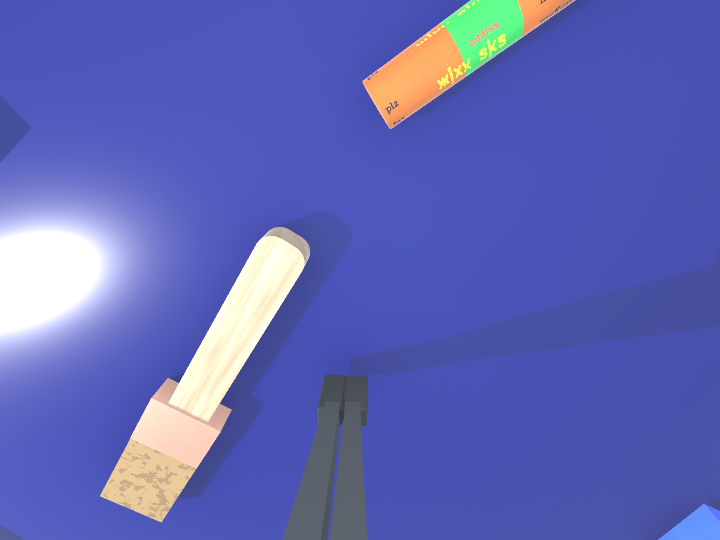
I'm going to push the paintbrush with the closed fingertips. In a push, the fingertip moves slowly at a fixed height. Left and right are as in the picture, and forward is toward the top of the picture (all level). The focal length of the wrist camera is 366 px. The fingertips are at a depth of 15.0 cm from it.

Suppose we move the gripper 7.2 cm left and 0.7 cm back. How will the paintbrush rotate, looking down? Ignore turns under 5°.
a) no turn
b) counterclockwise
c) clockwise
b
